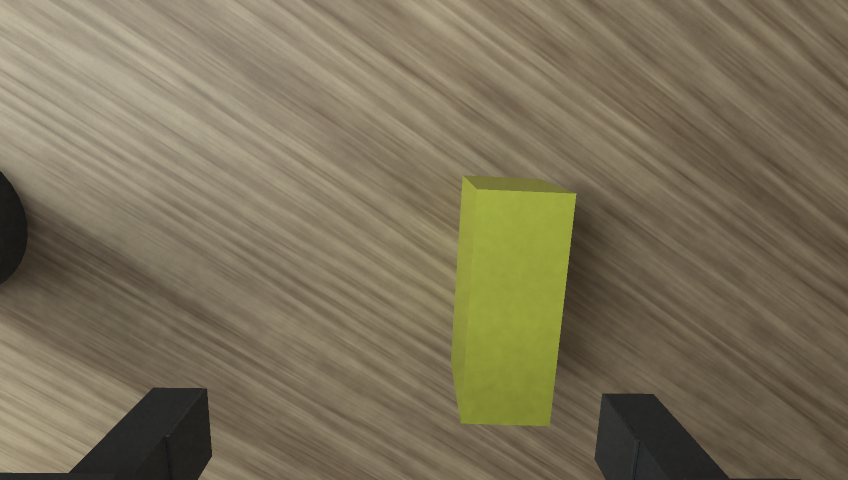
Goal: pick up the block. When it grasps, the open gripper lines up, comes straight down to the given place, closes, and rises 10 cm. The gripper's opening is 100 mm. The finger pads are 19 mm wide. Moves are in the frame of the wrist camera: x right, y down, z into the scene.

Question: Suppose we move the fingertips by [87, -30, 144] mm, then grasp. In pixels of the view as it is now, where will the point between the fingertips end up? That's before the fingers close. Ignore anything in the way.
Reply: [575, 272]

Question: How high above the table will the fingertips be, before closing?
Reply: 25 mm

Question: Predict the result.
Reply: A finger hits the block on the way in.

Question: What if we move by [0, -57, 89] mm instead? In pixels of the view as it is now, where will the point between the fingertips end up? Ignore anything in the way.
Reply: [413, 218]

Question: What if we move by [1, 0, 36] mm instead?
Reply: [411, 383]

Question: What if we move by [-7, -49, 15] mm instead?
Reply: [383, 236]

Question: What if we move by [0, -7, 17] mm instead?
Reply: [408, 378]

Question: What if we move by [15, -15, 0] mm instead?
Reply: [465, 368]

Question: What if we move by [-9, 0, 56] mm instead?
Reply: [387, 368]
